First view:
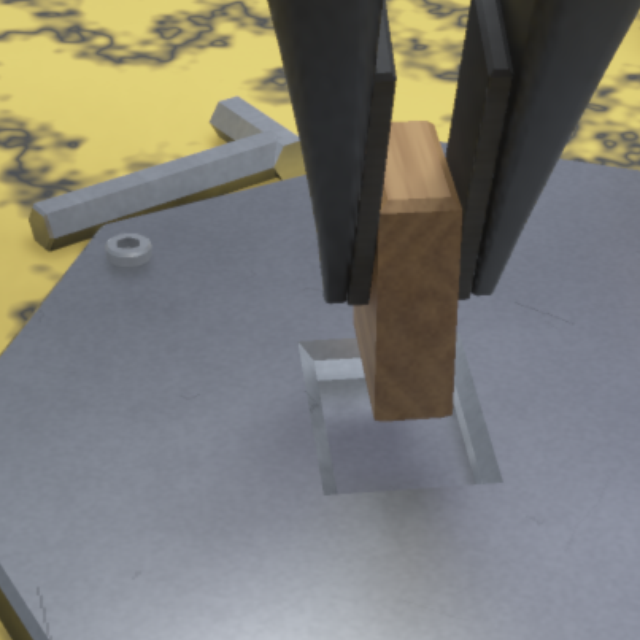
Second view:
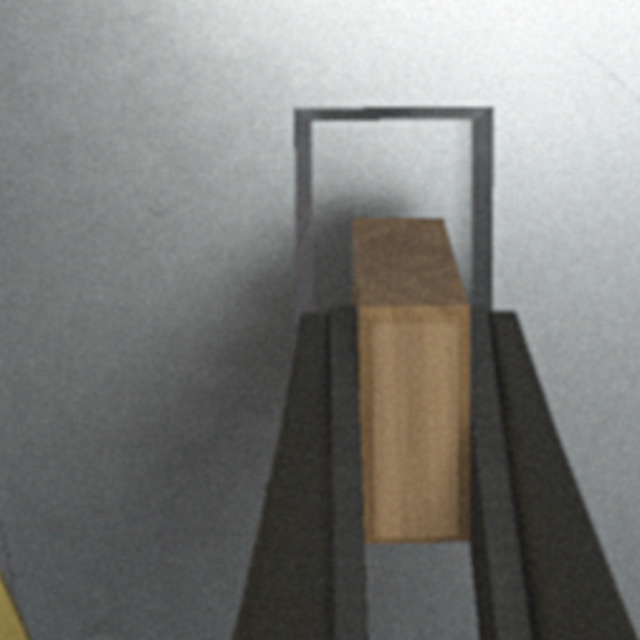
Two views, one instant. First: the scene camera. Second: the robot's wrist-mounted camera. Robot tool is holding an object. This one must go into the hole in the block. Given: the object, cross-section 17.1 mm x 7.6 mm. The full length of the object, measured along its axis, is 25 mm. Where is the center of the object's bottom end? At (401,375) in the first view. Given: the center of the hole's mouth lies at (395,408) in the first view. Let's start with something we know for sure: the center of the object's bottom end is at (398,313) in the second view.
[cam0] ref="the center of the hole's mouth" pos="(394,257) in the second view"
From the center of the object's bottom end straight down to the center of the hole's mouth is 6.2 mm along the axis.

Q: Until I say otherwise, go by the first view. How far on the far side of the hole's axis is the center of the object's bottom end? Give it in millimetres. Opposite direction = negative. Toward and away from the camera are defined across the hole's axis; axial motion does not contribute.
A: -3.0

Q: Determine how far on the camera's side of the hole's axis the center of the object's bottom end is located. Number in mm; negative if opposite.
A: +3.0

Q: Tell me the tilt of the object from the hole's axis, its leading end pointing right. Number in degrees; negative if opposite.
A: 0.0

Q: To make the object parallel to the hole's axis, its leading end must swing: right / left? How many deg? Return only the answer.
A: 0.0 degrees

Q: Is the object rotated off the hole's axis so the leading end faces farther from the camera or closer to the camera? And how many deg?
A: 0.1 degrees farther

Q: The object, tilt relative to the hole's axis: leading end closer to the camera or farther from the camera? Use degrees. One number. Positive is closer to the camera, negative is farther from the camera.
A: -0.1

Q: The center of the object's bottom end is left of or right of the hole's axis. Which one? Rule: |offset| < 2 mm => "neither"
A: neither

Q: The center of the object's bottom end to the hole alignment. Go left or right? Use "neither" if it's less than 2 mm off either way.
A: neither

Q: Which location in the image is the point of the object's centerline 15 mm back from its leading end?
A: (405,246)

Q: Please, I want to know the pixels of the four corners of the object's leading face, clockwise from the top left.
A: (363,335), (418,332), (441,418), (382,421)

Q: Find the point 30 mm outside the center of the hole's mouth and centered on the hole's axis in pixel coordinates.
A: (403,150)

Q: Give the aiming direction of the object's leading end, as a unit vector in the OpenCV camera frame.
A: [-0.05, 0.87, 0.49]

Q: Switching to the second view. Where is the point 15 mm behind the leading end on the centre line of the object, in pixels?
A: (408,379)

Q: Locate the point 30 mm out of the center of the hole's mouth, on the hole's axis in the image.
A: (415,384)

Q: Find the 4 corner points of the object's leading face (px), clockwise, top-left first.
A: (363,225), (432,225), (432,401), (364,401)

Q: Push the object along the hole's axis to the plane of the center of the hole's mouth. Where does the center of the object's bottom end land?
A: (394,291)

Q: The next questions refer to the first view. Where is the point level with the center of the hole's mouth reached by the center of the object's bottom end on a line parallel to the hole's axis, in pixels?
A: (399,425)

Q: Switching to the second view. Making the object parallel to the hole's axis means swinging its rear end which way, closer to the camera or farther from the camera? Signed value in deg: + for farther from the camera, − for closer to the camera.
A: -0.1

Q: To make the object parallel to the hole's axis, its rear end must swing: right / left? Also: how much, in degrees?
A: 0.0 degrees

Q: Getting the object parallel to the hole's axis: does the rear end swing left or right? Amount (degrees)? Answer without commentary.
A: 0.0 degrees
